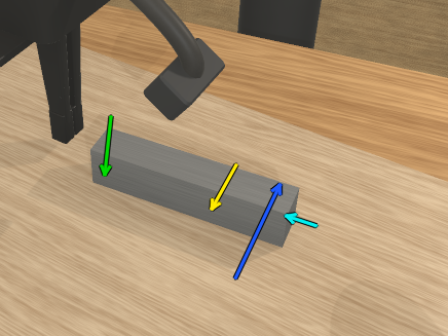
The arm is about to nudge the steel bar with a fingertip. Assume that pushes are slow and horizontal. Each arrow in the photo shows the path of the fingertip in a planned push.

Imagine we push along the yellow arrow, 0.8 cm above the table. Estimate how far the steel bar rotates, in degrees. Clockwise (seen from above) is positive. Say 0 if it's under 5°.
25
